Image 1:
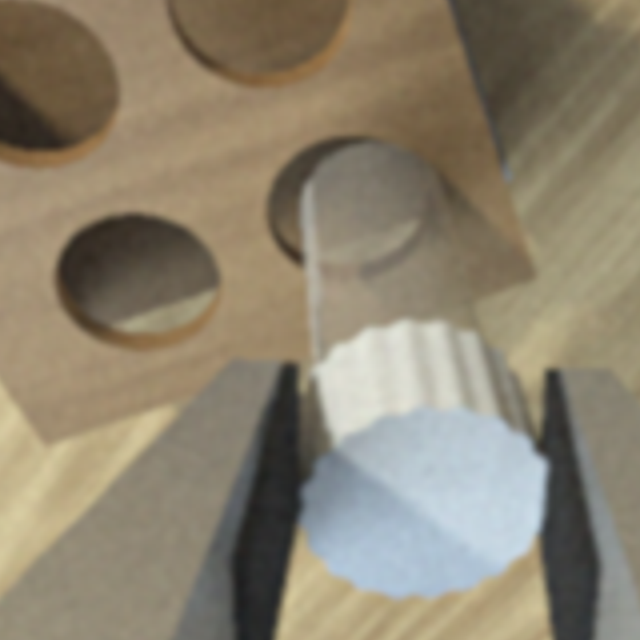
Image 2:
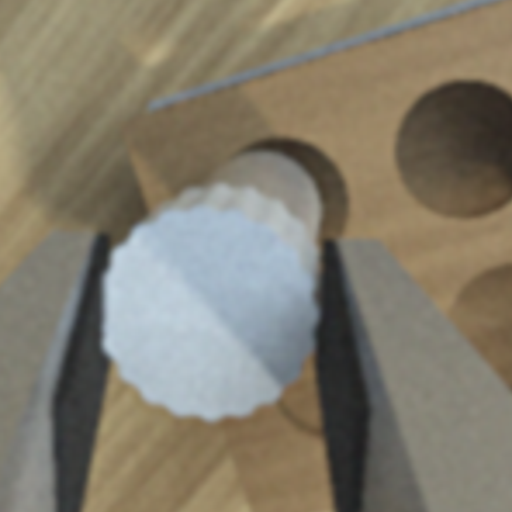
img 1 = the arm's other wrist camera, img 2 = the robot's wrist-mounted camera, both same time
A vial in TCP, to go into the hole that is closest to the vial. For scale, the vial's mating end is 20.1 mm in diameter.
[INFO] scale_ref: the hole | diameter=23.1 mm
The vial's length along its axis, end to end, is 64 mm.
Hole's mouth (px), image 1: [349, 210]
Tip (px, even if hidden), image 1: [373, 205]
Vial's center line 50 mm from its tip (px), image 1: [411, 421]
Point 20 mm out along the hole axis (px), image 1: [360, 287]
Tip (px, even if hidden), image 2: [260, 209]
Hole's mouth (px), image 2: [281, 204]
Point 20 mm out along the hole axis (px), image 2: [270, 226]
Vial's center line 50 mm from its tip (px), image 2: [222, 283]
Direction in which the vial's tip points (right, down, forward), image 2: [0.10, -0.23, 0.97]
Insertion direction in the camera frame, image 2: [0.11, -0.21, 0.97]
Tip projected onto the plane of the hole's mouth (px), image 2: [260, 209]
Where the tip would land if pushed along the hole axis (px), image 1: [373, 204]
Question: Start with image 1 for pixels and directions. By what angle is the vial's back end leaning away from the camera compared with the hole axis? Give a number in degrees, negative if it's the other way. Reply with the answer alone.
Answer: -1
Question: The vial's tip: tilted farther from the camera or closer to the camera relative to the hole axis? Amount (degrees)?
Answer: Farther, 1°
